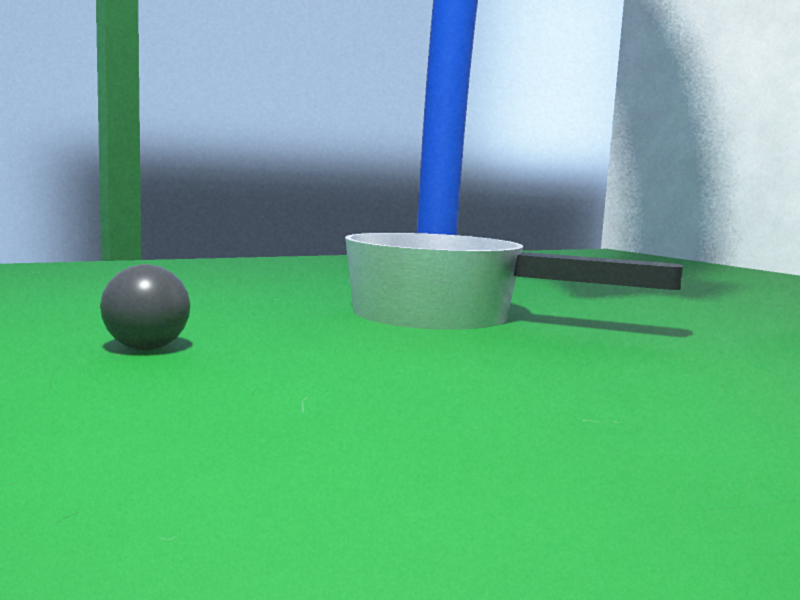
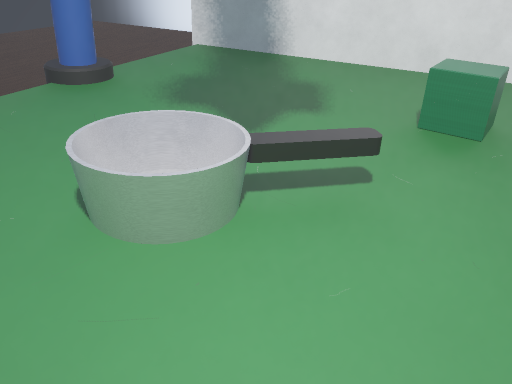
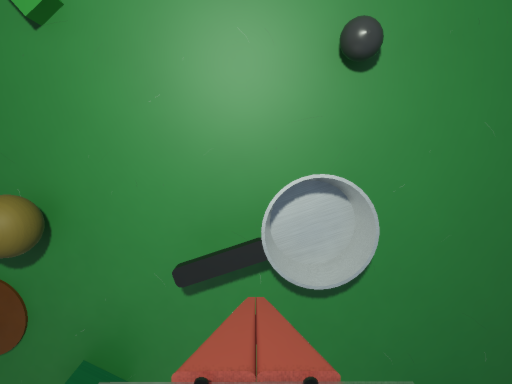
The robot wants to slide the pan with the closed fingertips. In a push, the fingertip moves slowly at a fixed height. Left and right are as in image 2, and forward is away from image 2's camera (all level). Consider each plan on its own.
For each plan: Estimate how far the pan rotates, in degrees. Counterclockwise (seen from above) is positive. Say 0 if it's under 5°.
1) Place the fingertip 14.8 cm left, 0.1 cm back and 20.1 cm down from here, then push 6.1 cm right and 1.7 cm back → 23
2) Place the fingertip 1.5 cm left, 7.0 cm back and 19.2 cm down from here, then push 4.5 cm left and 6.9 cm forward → -21
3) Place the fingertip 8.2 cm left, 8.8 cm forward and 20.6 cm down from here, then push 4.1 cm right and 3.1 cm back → -20
